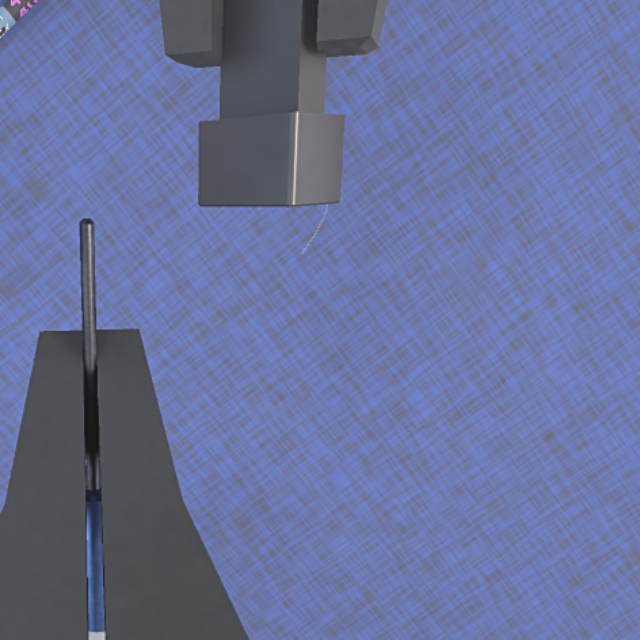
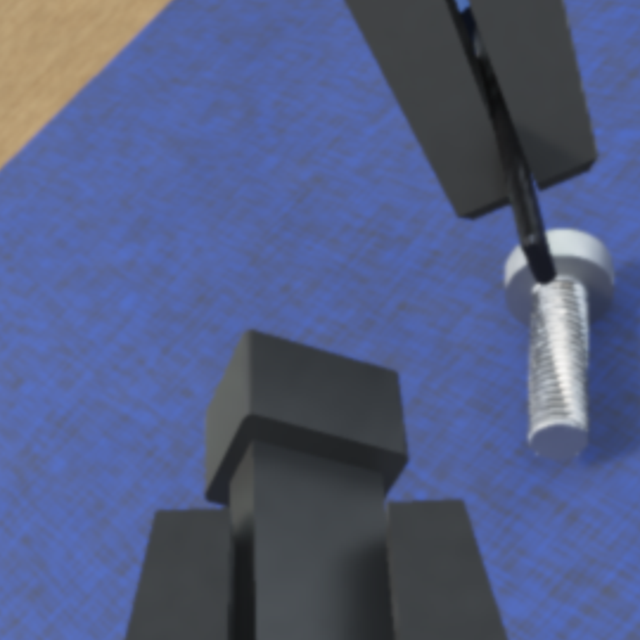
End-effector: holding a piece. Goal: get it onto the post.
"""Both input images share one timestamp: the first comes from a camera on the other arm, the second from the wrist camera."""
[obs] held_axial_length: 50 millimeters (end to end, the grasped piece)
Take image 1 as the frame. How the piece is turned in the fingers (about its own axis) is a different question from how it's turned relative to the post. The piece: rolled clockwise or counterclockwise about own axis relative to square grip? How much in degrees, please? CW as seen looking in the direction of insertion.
clockwise, 23.8°
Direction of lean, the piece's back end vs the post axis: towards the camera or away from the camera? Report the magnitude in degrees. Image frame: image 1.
away, 0.8°
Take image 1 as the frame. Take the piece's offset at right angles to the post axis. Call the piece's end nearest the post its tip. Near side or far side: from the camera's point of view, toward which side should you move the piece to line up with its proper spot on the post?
Near side
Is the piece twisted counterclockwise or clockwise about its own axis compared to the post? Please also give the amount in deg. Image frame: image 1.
counterclockwise, 41.4°
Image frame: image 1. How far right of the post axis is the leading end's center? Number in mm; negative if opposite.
27
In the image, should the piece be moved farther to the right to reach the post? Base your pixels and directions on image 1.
No
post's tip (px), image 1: (86, 219)
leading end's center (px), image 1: (267, 204)
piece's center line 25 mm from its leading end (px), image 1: (273, 26)
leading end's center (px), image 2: (301, 393)
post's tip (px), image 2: (539, 264)
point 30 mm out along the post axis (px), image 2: (592, 486)
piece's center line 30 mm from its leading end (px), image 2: (312, 619)
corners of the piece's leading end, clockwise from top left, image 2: (245, 325), (401, 370), (351, 454), (203, 414)
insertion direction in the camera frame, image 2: [-0.02, -0.76, 0.65]
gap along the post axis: 1 mm
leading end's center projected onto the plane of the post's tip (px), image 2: (300, 385)
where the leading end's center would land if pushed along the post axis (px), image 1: (267, 212)
